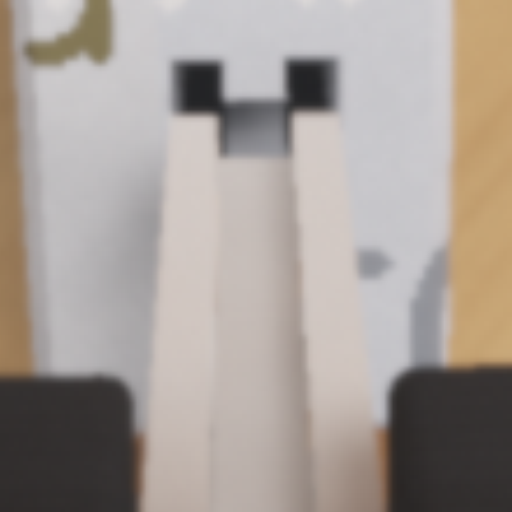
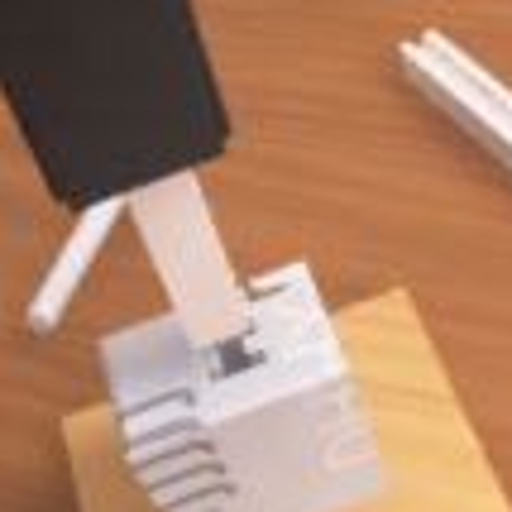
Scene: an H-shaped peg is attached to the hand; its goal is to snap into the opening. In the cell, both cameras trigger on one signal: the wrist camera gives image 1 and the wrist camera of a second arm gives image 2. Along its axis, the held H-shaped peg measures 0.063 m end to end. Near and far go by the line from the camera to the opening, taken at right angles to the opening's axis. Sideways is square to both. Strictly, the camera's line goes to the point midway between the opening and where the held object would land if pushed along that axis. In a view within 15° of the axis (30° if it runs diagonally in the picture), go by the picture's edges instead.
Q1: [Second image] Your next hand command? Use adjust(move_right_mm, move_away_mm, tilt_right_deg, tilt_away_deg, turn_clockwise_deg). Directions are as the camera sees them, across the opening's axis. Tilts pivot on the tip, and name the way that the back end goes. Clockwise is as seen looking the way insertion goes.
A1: adjust(0.0, 0.0, 0, 0, 0)
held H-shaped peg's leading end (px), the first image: [256, 191]
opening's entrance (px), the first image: [255, 138]
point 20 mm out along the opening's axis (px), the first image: [258, 310]
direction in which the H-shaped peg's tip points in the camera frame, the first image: [0.02, -0.23, 0.97]
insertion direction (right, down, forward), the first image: [0.02, -0.23, 0.97]
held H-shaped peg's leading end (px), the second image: [216, 319]
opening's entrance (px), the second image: [230, 350]
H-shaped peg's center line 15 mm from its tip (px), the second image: [185, 245]
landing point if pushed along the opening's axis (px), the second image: [230, 350]
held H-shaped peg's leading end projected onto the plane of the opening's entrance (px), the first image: [255, 138]
